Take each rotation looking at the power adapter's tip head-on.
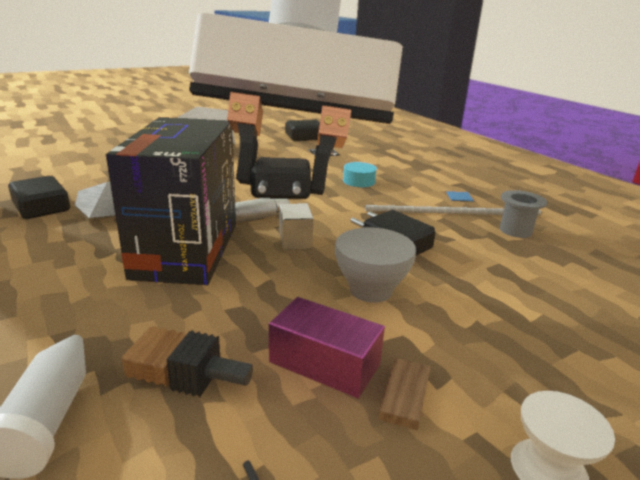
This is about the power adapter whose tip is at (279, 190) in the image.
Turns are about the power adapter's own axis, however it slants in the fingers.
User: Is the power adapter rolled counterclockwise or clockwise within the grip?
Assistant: counterclockwise
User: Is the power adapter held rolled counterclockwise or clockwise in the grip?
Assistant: counterclockwise
